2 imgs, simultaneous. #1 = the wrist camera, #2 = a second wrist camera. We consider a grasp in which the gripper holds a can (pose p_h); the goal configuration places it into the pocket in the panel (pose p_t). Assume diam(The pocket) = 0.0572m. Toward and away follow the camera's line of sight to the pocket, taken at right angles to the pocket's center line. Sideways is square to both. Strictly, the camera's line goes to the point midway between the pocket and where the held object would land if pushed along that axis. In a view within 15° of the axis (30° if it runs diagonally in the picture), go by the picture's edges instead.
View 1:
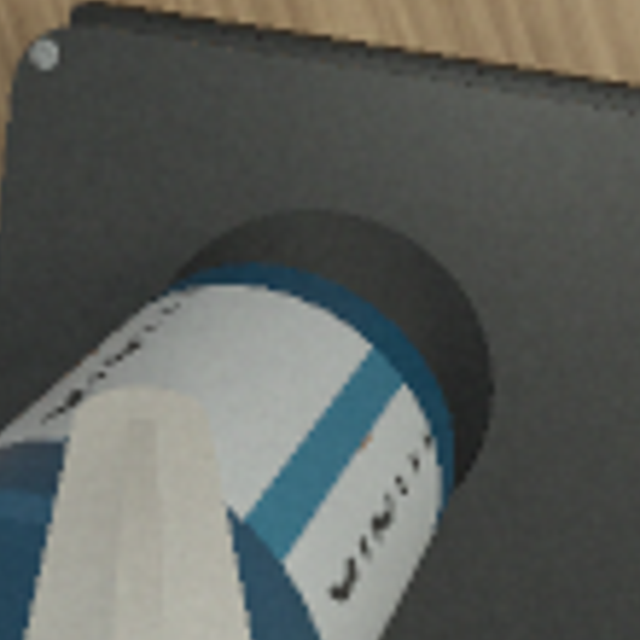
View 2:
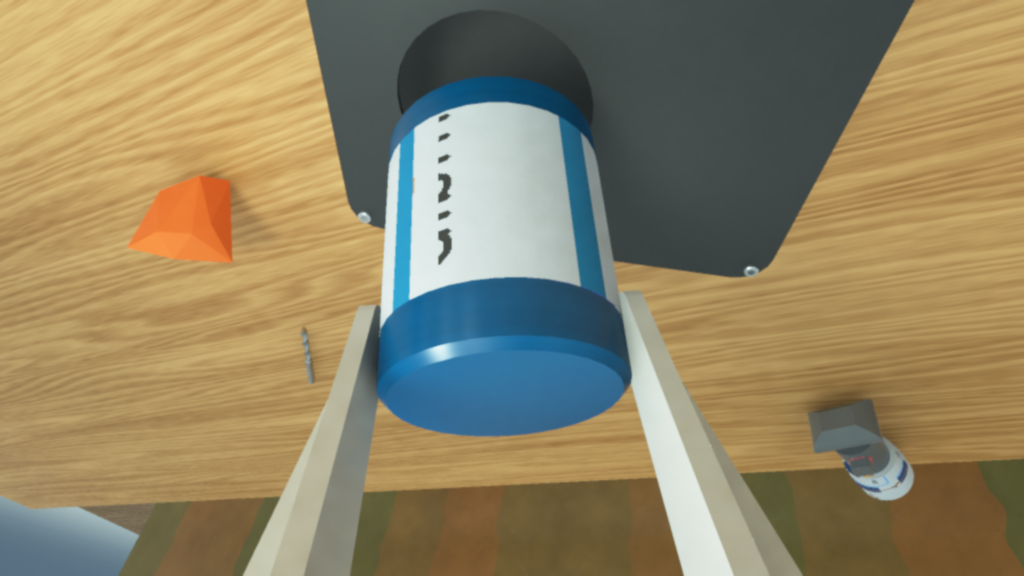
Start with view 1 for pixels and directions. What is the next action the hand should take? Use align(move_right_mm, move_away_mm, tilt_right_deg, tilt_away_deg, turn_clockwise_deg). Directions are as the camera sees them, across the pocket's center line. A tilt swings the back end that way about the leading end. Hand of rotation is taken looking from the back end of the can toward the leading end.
align(1.1, -3.0, 5, -15, 0)
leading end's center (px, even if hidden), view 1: (281, 427)
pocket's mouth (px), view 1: (313, 383)
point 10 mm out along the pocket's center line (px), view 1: (304, 400)
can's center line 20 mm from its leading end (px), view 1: (230, 490)
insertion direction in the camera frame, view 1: [0.24, -0.24, 0.94]
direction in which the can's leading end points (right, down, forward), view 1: [0.41, -0.40, 0.82]
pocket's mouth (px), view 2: (494, 107)
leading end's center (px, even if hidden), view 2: (492, 151)
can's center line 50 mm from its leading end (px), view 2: (500, 311)
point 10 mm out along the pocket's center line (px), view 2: (488, 128)
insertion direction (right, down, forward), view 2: [0.15, -0.75, 0.64]
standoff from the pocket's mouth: 17.4 mm
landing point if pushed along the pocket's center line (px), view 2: (502, 114)
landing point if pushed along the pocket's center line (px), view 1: (299, 395)
